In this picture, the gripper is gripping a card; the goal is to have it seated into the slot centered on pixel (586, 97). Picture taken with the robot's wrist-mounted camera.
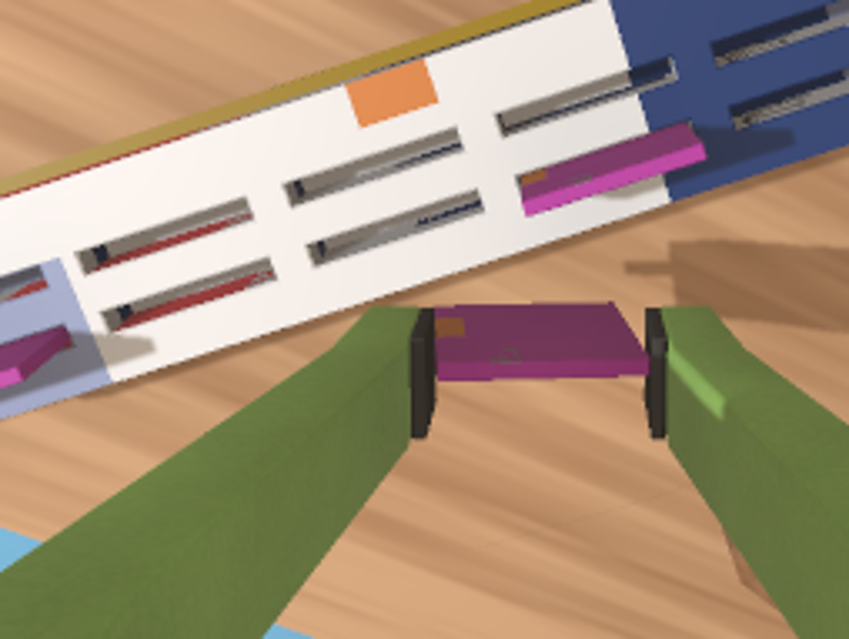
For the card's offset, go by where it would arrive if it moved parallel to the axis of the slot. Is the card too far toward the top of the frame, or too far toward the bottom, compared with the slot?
Too far toward the bottom

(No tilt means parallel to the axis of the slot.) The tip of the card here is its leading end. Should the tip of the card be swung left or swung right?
It should be swung right.

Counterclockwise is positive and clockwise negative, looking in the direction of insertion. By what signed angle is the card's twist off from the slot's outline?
-17.9°

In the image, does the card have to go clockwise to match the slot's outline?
No.

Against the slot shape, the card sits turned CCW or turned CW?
CW

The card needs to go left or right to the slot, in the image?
Right

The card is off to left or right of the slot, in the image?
Left

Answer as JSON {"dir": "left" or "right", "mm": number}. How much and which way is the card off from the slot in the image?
{"dir": "left", "mm": 8.8}
